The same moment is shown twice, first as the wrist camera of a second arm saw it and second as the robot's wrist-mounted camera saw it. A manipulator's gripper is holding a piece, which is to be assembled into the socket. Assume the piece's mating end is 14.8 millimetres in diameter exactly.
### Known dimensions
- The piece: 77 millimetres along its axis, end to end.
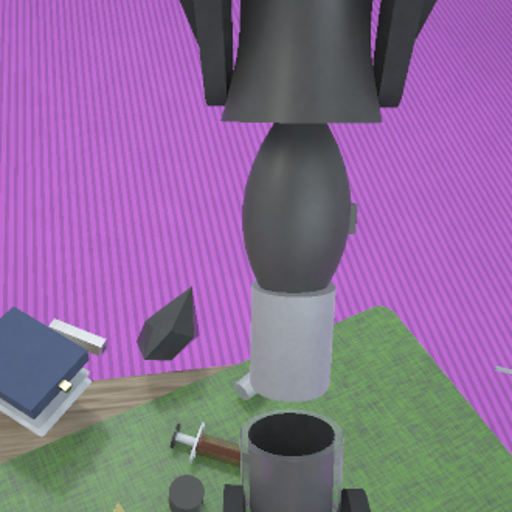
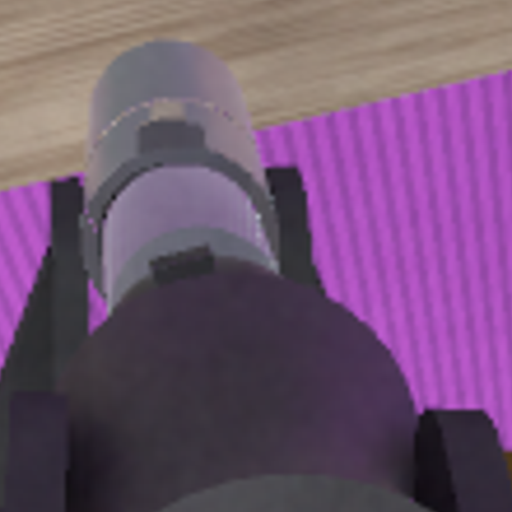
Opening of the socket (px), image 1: (291, 433)
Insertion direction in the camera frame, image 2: [0.04, -0.15, 0.99]
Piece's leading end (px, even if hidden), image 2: (181, 239)
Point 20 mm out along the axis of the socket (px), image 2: (188, 318)
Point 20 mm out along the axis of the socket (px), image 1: (291, 332)
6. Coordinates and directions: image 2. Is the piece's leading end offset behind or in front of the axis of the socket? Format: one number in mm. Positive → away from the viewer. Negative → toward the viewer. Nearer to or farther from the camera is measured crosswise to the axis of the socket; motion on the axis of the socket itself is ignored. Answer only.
-3.1
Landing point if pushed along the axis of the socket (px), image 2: (178, 211)
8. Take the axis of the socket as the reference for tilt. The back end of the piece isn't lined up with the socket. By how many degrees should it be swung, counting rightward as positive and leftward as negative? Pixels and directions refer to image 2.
-2°
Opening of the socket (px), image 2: (180, 242)
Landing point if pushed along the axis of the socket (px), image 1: (289, 424)
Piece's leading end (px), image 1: (289, 385)
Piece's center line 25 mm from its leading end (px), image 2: (204, 339)
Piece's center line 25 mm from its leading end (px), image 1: (294, 253)
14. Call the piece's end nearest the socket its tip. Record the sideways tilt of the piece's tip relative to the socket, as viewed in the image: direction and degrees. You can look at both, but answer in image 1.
Left, 2°
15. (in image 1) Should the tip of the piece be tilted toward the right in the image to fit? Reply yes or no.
yes
